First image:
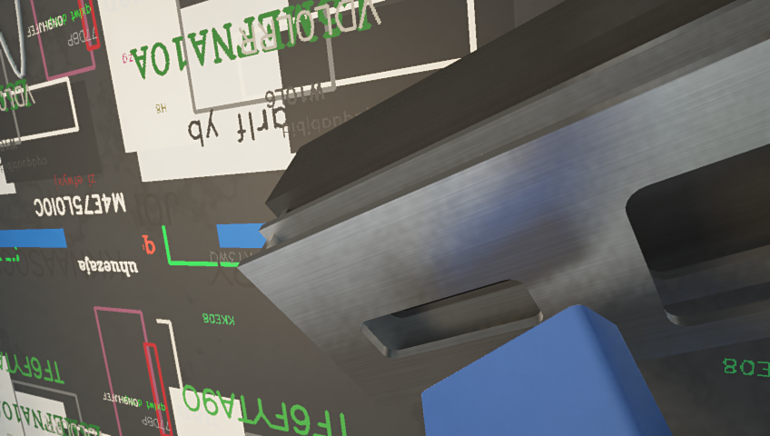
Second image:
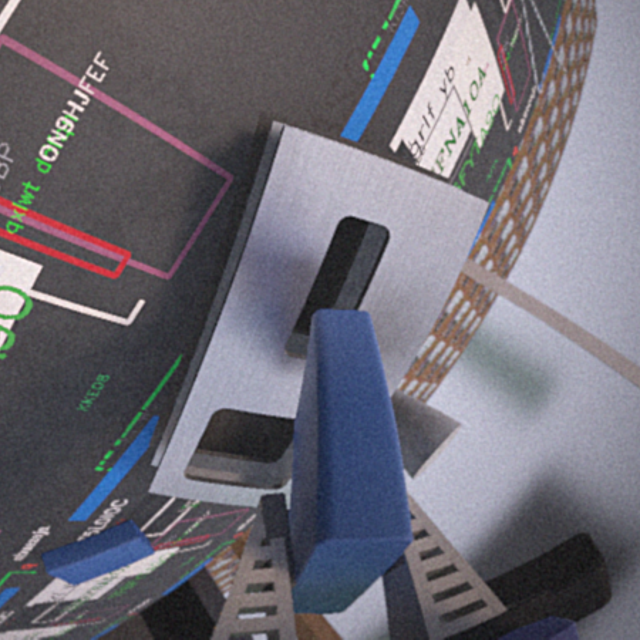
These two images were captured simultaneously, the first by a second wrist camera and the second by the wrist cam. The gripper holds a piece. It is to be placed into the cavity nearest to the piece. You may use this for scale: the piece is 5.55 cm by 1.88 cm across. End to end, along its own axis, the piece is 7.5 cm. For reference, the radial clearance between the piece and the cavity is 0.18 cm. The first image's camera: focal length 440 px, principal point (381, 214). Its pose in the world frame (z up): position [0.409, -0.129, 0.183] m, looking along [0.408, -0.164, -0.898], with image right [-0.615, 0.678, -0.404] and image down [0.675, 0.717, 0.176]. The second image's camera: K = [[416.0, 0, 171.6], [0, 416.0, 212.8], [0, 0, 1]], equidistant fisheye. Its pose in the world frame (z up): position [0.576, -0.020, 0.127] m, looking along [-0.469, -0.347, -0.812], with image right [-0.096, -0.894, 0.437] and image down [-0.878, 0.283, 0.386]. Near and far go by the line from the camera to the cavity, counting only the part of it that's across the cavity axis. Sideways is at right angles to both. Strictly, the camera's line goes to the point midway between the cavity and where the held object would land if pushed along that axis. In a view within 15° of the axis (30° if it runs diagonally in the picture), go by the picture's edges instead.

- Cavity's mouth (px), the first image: (445, 323)
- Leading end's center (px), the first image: (510, 363)
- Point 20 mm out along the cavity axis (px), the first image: (442, 377)
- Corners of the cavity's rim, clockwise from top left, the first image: (354, 324), (519, 275), (547, 322), (388, 360)
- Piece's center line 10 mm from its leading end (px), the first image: (520, 399)
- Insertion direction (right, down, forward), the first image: [0.16, -0.61, 0.78]
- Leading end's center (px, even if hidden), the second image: (330, 375)
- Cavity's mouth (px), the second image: (337, 295)
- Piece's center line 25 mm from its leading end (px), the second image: (333, 430)
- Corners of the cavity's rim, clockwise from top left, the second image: (341, 212), (394, 228), (330, 364), (280, 355)
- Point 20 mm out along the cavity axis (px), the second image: (355, 324)
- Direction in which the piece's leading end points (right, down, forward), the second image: [0.24, -0.36, 0.90]
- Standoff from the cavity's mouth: 20.0 mm
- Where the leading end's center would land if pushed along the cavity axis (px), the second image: (315, 342)
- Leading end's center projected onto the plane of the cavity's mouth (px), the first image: (506, 306)
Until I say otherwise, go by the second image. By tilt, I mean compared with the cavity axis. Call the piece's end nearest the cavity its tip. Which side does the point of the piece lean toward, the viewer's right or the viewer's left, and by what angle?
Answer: The viewer's right, 12°
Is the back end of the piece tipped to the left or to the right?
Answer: left
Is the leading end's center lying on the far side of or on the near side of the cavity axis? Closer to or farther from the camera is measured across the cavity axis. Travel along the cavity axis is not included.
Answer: Far side
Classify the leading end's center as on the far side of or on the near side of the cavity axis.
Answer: Far side
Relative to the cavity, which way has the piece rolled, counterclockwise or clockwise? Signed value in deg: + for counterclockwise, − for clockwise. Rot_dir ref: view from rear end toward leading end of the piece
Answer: 18
